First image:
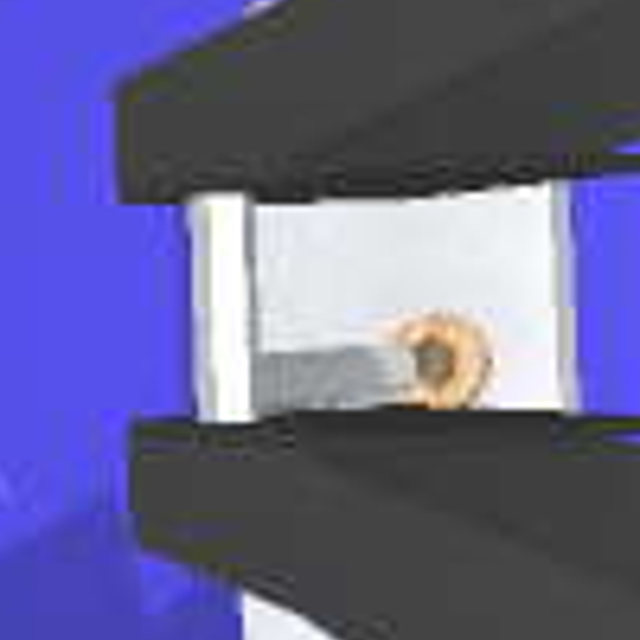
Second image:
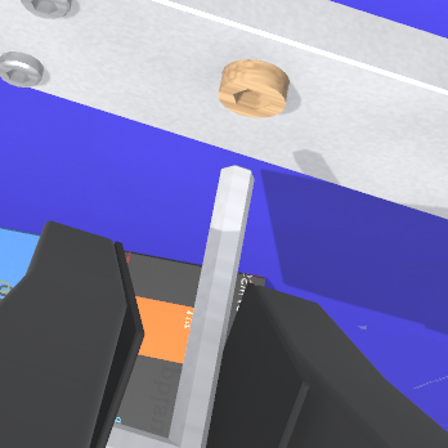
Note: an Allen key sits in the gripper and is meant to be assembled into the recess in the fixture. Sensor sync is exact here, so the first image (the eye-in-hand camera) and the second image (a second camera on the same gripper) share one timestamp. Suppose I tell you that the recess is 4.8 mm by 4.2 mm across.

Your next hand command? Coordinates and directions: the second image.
It's lined up and straight, so guide it straight in.
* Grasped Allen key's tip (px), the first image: (395, 368)
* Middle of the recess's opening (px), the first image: (432, 363)
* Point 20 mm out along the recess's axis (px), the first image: (356, 374)
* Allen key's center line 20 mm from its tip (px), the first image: (309, 379)
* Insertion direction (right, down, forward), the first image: [0.51, 0.01, 0.86]
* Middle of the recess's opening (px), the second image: (251, 99)
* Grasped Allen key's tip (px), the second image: (238, 172)
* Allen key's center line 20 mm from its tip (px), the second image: (208, 330)
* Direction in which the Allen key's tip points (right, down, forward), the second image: [0.24, -0.84, 0.48]
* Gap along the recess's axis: 10.2 mm
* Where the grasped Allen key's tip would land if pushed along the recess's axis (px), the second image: (251, 100)
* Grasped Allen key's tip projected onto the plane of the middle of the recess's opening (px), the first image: (432, 363)

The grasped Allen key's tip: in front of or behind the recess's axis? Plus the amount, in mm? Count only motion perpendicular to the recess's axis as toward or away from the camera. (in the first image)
0.0 mm
